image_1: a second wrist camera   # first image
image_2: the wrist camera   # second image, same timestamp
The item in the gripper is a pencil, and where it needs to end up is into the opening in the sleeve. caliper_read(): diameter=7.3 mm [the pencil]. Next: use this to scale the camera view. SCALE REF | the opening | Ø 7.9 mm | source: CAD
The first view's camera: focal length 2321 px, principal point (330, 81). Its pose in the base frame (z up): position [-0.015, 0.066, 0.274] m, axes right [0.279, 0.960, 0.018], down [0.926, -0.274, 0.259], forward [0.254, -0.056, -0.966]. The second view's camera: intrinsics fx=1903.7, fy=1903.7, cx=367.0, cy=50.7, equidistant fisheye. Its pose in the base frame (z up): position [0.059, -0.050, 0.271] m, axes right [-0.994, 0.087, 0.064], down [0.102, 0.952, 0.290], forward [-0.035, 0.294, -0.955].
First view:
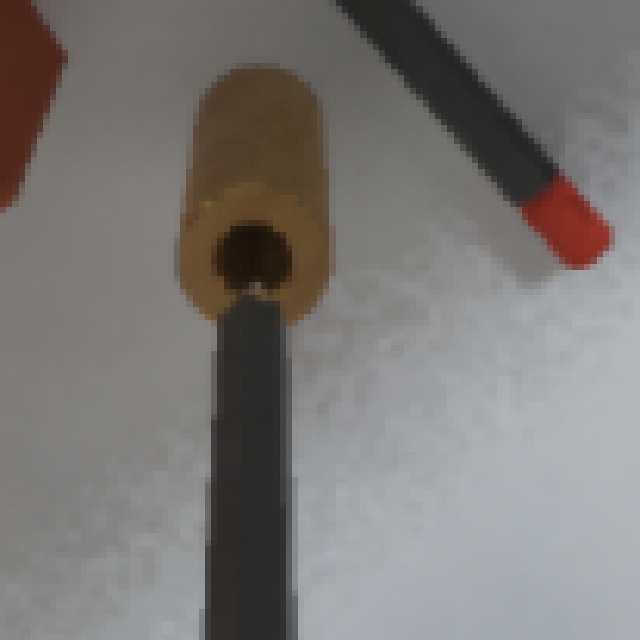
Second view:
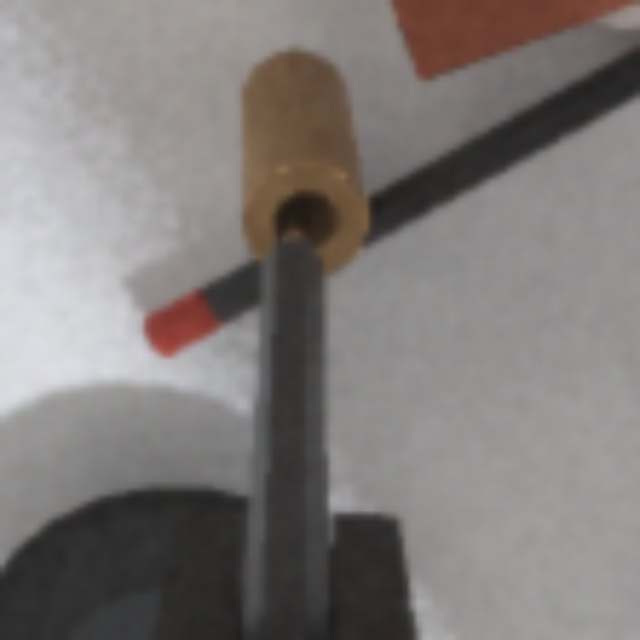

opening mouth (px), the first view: (254, 262)
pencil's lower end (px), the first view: (254, 286)
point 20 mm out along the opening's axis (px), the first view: (251, 333)
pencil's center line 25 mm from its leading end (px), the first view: (253, 391)
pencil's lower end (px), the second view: (294, 230)
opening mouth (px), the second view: (305, 223)
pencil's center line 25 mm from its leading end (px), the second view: (292, 315)
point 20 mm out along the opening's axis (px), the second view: (311, 287)
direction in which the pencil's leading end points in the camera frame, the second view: [-0.03, -0.29, 0.96]
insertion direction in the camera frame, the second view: [-0.06, -0.29, 0.96]
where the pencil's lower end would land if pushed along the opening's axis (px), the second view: (293, 221)
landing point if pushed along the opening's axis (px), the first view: (254, 276)
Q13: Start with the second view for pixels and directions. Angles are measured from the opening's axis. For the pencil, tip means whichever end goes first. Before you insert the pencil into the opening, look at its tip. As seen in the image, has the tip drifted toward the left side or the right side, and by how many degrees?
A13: The right side, 2 degrees
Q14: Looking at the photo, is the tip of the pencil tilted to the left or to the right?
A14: To the right.
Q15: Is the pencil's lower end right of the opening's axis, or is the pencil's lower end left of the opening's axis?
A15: left
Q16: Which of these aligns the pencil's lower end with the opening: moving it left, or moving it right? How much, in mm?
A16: 1.5 mm right
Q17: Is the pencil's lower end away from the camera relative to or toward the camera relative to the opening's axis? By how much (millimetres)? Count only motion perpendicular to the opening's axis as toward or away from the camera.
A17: 0.4 mm toward
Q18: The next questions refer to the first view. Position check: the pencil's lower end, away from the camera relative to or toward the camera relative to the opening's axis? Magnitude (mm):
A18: 1.6 mm away
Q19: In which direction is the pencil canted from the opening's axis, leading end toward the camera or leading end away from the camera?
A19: toward
